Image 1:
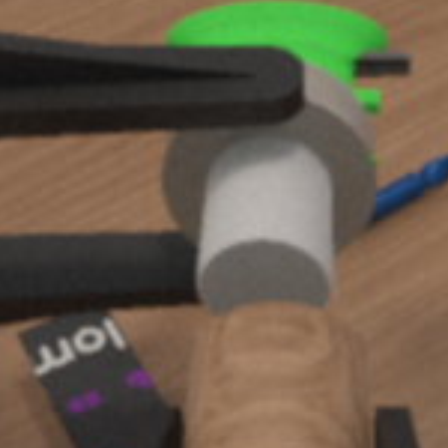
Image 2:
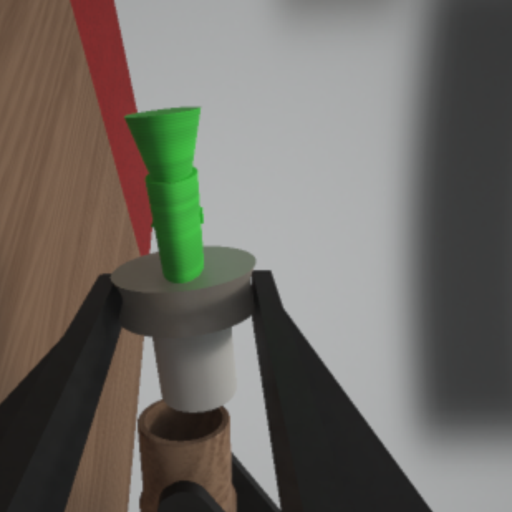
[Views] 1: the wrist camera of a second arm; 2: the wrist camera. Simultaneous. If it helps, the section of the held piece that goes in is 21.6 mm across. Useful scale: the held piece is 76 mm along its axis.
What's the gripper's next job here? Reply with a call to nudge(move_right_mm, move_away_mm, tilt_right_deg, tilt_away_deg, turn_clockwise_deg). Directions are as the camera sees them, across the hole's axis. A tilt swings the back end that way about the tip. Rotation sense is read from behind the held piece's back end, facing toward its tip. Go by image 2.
nudge(-4.9, 2.8, 5, 0, 0)
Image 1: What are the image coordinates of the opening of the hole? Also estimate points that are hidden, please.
(280, 360)
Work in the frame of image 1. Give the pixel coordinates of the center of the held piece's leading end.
(264, 290)
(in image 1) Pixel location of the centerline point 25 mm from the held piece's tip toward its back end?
(269, 193)
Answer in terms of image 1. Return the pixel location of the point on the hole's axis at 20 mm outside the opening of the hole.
(283, 268)
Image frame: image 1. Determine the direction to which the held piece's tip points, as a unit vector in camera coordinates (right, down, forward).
[0.01, 0.78, -0.63]
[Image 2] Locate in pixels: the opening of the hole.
(183, 418)
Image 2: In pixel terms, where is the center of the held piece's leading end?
(199, 392)
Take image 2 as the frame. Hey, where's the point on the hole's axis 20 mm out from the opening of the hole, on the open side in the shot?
(180, 357)
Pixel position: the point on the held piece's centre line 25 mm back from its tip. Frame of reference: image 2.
(189, 311)
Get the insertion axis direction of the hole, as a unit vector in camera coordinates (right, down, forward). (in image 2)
[0.02, 0.93, 0.36]
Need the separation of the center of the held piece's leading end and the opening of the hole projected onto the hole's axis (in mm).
10.1
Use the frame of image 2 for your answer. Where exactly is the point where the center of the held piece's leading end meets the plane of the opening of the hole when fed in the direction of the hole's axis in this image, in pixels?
(200, 422)
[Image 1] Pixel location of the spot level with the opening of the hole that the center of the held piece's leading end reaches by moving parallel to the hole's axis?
(262, 338)
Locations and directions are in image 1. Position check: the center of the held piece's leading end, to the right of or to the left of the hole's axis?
Left
